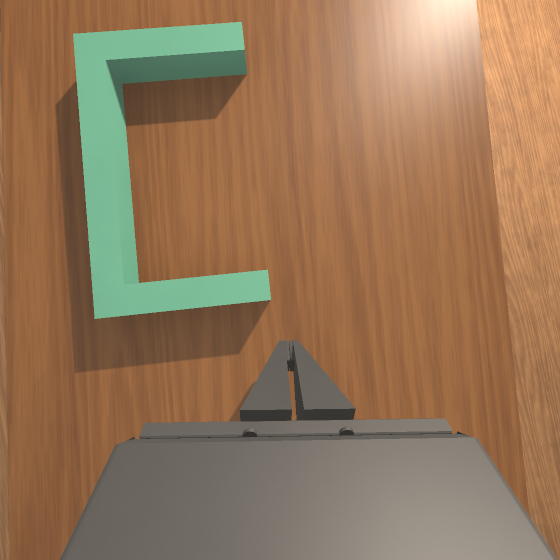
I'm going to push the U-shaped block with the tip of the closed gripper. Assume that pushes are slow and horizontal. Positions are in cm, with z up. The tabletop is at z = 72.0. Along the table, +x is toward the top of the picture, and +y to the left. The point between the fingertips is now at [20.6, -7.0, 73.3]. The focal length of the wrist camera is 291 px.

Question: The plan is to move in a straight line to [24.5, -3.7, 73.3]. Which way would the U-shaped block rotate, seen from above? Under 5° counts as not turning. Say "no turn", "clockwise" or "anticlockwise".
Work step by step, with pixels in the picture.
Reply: The push goes from [288, 345] to [229, 274].
In the picture, it goes mostly up.
The center of mass is at [149, 174].
The push's line passes through the center of mass.
Pushing up, through the center of mass, slides it with almost no turn.
Answer: no turn

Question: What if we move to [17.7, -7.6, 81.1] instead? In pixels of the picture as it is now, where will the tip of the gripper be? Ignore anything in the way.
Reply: [328, 500]

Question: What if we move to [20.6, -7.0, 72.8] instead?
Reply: [287, 344]

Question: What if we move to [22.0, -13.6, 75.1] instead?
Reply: [423, 323]
